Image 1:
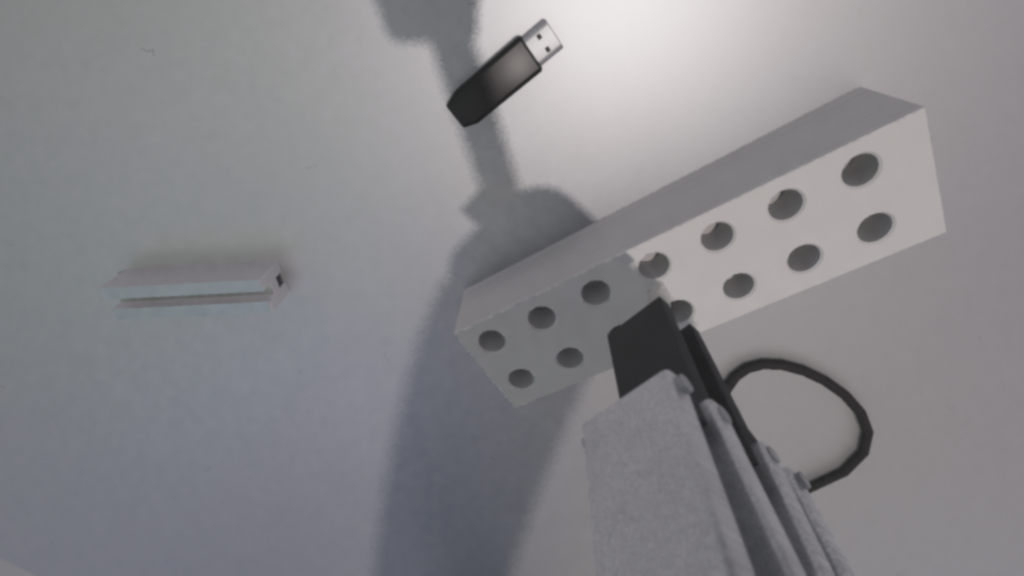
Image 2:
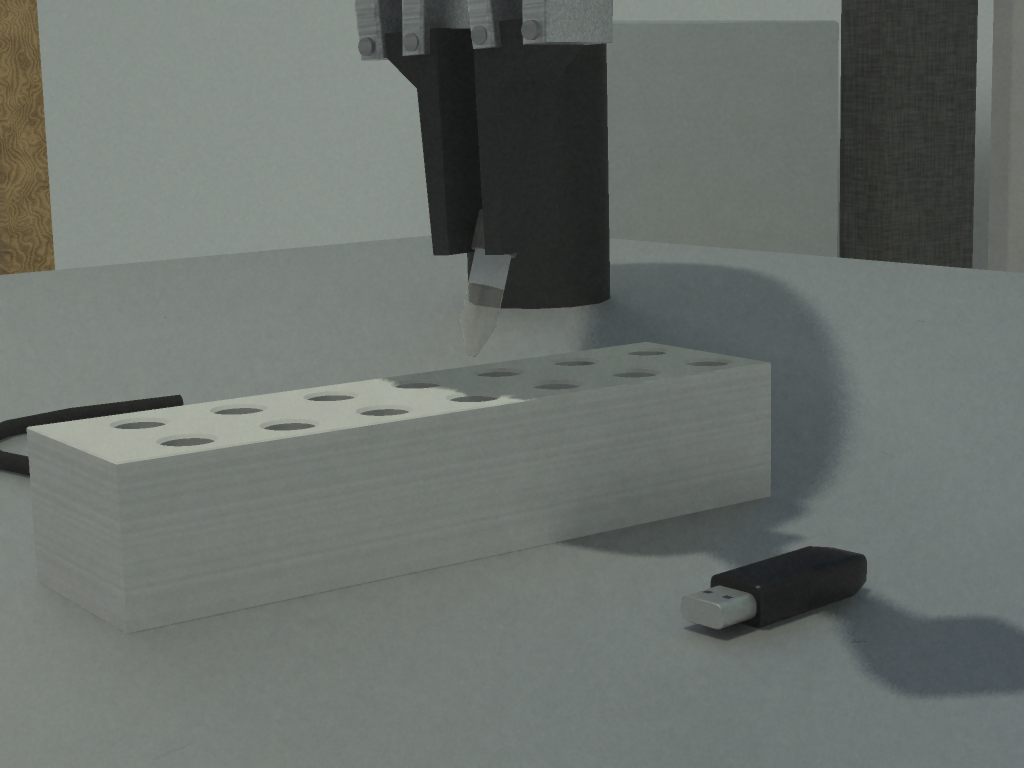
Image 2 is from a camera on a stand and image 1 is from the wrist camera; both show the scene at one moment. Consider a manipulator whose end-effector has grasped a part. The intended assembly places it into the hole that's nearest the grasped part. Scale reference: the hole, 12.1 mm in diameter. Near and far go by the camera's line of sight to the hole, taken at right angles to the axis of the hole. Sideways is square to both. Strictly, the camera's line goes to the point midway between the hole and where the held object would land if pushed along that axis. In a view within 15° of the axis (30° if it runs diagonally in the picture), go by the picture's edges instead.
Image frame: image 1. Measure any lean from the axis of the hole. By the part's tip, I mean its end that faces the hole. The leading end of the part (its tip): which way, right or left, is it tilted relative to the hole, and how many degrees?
Right, 18°

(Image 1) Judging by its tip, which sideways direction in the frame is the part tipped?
Right

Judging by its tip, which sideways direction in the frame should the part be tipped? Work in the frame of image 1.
Left

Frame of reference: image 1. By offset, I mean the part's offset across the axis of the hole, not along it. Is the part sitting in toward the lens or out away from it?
out

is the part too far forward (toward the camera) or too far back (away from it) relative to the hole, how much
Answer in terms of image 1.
too far back, 1.1 mm

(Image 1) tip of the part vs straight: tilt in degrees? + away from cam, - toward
-4°
